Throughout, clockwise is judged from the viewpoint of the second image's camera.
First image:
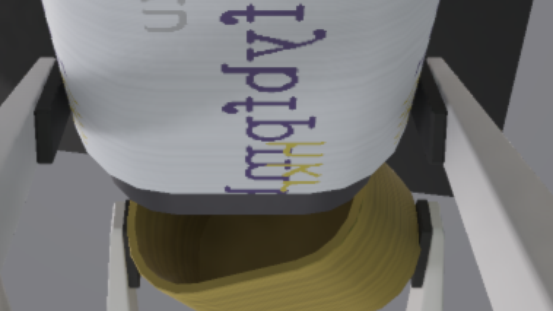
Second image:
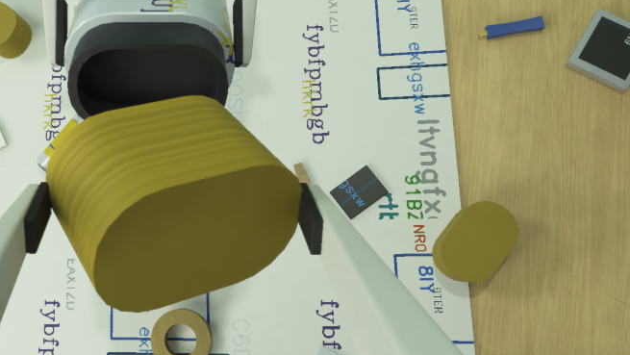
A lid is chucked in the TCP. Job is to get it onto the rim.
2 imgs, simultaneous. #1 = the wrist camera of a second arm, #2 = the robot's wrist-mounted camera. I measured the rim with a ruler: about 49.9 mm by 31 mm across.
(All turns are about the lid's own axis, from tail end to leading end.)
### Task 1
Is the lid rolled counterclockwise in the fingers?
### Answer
No

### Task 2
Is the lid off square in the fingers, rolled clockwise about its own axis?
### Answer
Yes
